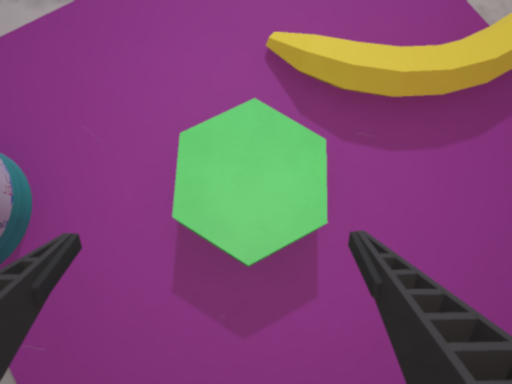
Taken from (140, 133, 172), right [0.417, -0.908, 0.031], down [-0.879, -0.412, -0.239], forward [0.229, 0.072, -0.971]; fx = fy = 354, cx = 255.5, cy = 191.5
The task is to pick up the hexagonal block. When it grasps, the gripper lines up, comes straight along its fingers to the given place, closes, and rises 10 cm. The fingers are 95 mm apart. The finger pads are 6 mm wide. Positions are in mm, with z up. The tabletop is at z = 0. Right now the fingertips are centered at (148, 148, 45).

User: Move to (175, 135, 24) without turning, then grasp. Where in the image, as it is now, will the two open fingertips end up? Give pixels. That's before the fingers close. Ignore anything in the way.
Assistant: (164, 199) and (385, 198)

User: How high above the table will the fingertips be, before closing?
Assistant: 24 mm

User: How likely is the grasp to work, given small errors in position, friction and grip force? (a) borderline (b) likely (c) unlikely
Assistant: a

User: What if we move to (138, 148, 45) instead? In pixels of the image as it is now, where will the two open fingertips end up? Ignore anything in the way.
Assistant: (66, 265) and (338, 262)

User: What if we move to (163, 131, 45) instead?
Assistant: (144, 221) and (406, 219)

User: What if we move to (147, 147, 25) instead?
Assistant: (103, 247) and (335, 245)

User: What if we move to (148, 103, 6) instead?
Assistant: (206, 291) and (414, 288)

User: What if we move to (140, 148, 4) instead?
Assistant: (112, 265) and (317, 262)

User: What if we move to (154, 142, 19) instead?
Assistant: (127, 239) and (349, 237)
